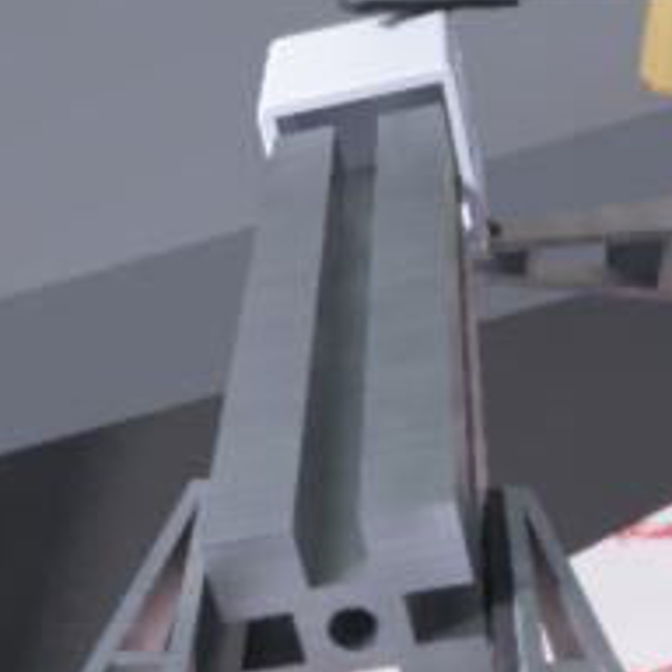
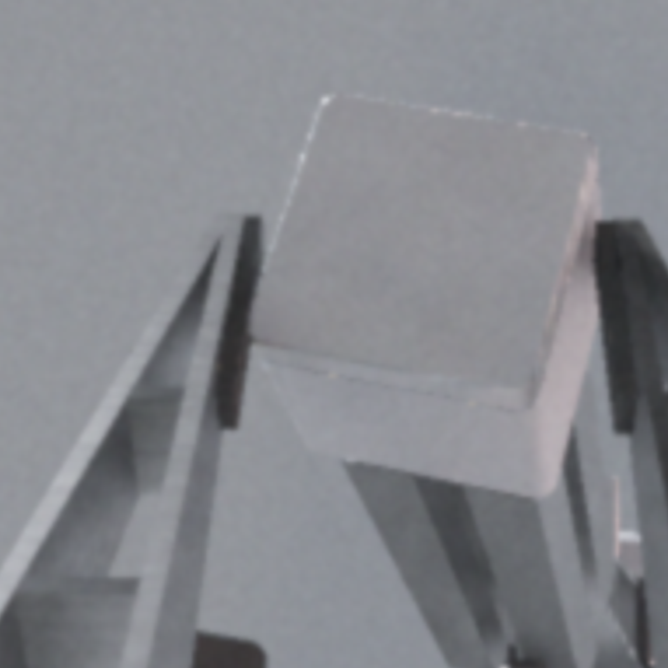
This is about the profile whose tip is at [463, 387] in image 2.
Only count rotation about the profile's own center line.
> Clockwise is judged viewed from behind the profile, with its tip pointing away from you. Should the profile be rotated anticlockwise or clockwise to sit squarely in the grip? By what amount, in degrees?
14 deg clockwise
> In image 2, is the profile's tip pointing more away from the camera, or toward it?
Toward
